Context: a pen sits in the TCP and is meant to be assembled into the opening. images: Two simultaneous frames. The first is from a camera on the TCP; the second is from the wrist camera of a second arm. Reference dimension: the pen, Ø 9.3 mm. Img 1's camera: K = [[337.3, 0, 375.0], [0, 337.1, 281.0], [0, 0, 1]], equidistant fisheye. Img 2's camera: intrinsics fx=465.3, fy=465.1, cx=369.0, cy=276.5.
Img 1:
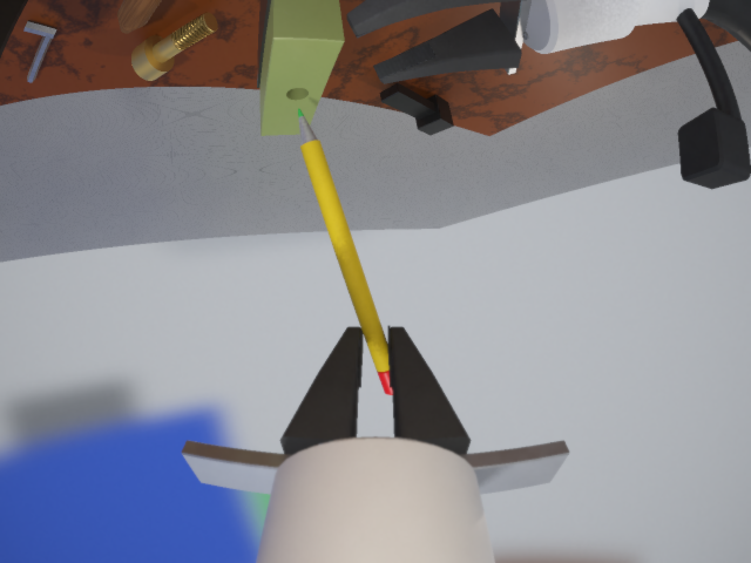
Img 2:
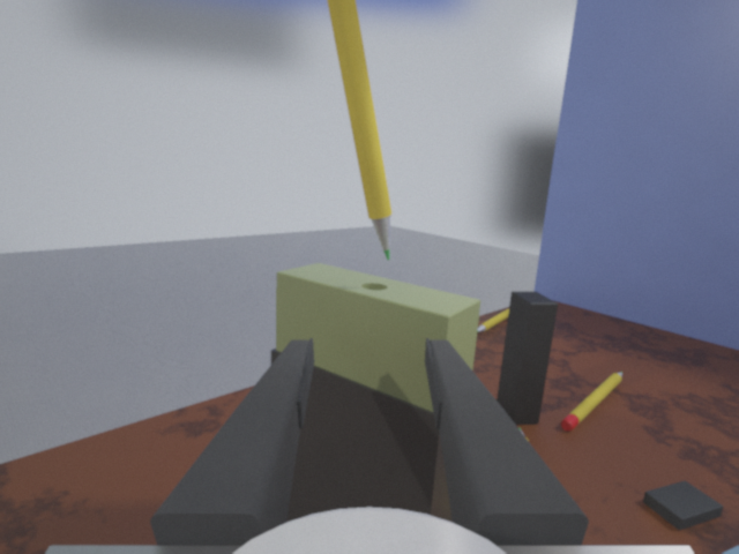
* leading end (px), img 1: (298, 108)
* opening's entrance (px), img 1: (297, 94)
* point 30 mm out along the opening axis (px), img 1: (301, 148)
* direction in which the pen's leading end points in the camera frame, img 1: [-0.31, -0.93, -0.18]
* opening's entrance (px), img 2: (374, 286)
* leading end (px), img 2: (388, 259)
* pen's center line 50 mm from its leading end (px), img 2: (364, 130)
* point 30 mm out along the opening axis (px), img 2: (378, 212)
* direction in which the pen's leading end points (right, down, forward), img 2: [0.18, 0.91, 0.36]
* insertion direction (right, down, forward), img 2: [-0.06, 0.97, 0.25]
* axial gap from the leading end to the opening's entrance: 12.0 mm
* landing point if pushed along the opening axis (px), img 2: (386, 288)
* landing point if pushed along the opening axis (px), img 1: (297, 87)

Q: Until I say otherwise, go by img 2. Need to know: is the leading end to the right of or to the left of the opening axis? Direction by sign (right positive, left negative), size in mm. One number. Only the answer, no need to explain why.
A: 4.9

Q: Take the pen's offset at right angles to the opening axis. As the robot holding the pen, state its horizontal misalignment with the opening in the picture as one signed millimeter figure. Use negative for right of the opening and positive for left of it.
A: -4.9 mm

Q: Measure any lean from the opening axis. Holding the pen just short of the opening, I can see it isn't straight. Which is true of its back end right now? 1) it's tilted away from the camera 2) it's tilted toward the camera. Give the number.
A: 2

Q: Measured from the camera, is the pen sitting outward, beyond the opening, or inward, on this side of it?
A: Inward

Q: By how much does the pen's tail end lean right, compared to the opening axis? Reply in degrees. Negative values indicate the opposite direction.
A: -13

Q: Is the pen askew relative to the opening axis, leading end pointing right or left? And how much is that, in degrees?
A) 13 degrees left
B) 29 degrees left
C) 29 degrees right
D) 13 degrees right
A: D

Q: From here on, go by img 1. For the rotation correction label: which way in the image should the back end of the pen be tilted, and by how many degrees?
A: Left, 12°

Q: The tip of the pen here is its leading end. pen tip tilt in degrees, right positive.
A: -12
